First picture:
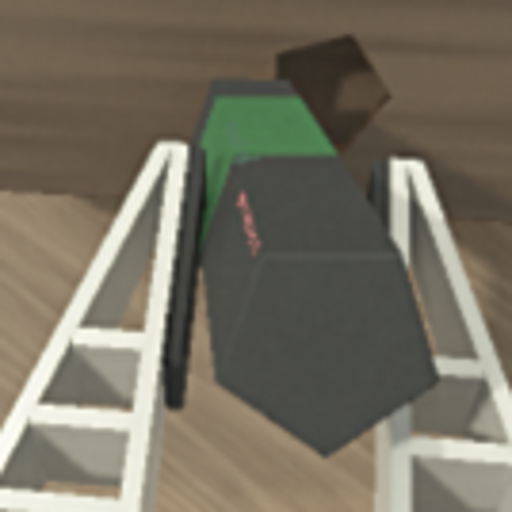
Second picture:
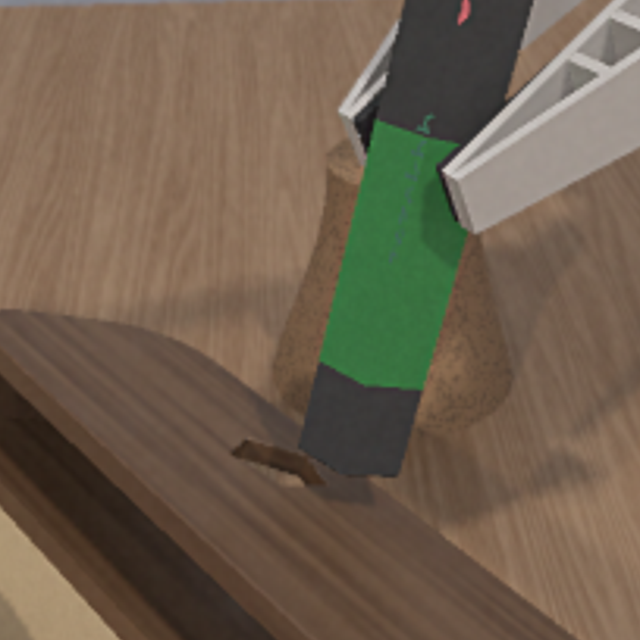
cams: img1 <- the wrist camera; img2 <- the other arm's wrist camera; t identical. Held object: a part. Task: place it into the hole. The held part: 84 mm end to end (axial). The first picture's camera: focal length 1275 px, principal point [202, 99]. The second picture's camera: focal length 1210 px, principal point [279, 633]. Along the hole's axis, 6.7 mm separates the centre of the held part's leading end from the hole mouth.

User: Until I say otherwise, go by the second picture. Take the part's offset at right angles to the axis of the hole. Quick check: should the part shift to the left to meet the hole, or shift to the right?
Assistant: It should shift to the left.

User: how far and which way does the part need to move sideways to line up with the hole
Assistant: 10.6 mm left

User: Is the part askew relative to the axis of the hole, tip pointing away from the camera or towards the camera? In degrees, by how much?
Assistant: Away, 2°

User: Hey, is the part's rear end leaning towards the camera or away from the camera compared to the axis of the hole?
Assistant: Towards

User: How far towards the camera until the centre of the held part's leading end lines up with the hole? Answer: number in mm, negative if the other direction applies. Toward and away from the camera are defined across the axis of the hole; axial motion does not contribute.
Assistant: -4.5

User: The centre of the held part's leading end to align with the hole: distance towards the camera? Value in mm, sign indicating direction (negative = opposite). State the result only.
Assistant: -4.5

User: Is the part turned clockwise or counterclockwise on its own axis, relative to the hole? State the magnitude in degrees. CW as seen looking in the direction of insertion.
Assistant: Clockwise, 16°

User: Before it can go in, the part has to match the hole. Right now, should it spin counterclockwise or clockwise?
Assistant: counterclockwise

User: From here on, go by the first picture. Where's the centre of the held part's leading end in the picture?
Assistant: [248, 129]

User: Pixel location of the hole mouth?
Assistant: [327, 94]

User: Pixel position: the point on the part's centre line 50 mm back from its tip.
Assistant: [284, 226]

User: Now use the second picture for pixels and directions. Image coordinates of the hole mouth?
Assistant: [278, 462]

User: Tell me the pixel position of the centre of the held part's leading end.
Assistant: [350, 458]

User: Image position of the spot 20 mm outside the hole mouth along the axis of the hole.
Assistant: [321, 351]

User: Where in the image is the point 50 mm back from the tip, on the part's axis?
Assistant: [436, 131]

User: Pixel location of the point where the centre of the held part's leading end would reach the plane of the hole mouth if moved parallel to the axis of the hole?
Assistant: [335, 495]

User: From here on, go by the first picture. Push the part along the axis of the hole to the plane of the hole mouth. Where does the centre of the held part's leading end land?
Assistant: [249, 116]

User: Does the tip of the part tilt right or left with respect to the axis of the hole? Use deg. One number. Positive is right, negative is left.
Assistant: -5
